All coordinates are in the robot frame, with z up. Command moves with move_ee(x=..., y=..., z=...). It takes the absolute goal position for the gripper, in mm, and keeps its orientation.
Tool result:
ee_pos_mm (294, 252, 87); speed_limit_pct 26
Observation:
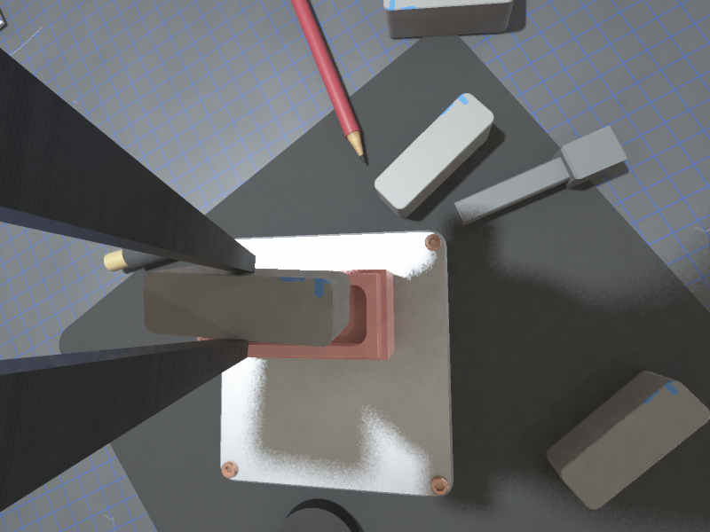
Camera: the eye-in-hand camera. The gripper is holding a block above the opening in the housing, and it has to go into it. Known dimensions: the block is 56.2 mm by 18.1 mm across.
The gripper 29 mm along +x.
move_ee(x=323, y=252, z=87)
